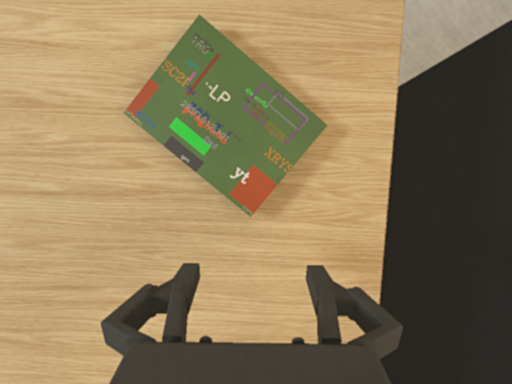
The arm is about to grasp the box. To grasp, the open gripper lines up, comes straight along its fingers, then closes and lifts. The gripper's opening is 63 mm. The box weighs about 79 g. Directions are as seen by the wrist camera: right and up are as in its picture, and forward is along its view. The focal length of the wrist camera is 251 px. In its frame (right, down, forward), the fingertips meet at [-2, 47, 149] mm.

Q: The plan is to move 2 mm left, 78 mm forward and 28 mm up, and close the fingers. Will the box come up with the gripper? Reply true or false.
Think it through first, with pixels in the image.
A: Open fingertips: [217, 212] and [286, 213]
Their height above the table: 11 mm
Way in: clear.
The fingers overlap it by 11 mm from their tips.
They meet a corner or a slope.
That's too steep for friction to hold.
Answer: false

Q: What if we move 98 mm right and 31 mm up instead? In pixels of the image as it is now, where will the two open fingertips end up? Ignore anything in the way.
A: [365, 218] and [470, 219]

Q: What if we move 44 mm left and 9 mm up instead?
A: [125, 255] and [231, 256]

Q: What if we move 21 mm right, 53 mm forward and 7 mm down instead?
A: [241, 259] and [319, 260]

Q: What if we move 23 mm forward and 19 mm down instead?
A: [207, 288] and [299, 289]
